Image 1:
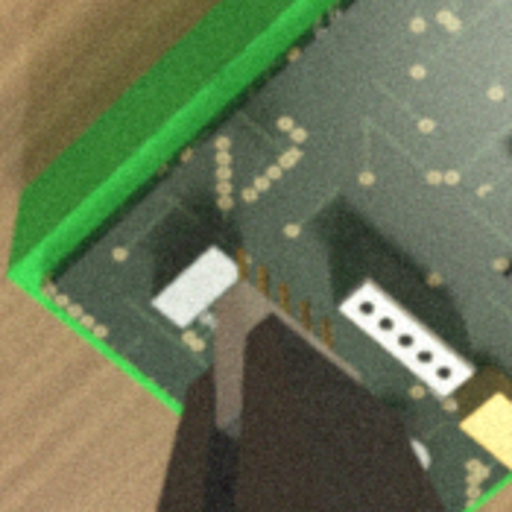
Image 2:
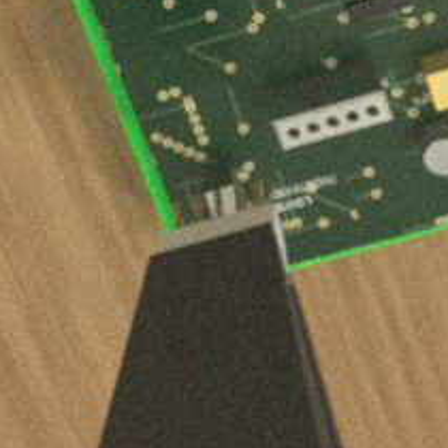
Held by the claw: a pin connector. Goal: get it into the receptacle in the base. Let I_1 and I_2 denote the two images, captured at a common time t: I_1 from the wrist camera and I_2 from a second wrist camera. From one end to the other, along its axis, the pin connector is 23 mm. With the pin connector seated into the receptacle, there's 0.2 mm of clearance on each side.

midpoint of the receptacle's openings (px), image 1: (405, 340)
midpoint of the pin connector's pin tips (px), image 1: (283, 287)
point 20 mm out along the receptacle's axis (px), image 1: (432, 488)
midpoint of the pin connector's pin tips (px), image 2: (217, 192)
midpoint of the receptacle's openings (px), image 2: (332, 122)
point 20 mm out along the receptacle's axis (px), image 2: (356, 220)
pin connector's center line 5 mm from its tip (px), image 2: (219, 217)
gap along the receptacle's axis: 0.69 cm
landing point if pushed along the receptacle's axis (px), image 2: (215, 160)
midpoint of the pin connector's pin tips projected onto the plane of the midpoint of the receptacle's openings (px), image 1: (280, 243)
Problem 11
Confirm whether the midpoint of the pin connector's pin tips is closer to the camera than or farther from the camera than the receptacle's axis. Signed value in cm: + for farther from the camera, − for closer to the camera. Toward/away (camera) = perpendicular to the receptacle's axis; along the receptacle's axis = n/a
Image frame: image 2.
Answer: 0.33
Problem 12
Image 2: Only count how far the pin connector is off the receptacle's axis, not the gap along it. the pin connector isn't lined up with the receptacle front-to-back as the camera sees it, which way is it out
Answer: back, away from the camera
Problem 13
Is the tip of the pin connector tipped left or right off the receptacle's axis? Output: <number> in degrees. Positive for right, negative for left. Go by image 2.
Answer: 0
